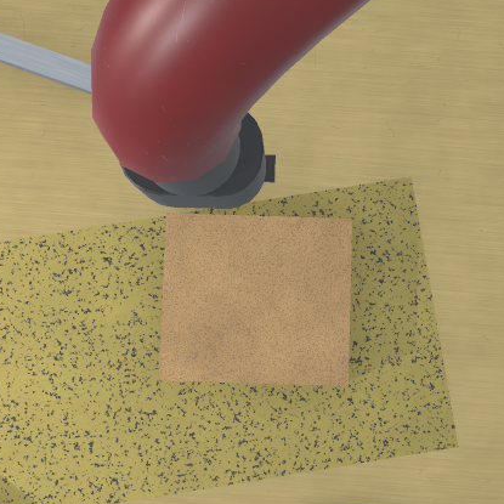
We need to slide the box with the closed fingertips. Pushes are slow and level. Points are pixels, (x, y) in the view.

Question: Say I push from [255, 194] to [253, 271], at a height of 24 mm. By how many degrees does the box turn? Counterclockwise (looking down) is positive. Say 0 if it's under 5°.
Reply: 0
